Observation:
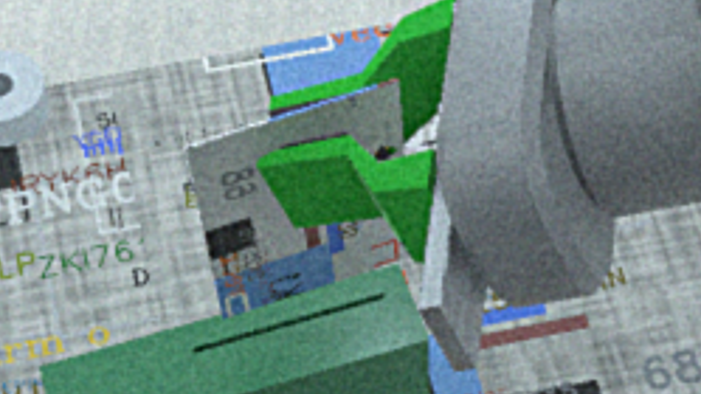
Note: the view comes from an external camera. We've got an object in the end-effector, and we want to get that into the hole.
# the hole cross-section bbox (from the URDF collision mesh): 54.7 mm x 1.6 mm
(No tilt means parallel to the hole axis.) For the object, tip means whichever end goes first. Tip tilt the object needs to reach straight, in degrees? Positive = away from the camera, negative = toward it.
-4°
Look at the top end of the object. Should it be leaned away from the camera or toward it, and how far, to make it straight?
Away from the camera, 4 degrees
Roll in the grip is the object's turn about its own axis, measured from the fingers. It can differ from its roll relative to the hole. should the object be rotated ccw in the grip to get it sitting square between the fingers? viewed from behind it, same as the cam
no
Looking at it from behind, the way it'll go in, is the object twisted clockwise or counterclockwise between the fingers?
counterclockwise
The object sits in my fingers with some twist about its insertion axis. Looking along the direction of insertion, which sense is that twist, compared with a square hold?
Counterclockwise
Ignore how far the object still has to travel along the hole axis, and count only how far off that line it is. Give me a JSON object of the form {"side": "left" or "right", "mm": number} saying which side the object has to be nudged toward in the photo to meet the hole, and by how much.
{"side": "left", "mm": 8.3}
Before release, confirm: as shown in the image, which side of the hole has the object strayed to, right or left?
Right
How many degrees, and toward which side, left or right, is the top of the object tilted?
3 degrees, left
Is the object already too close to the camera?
No
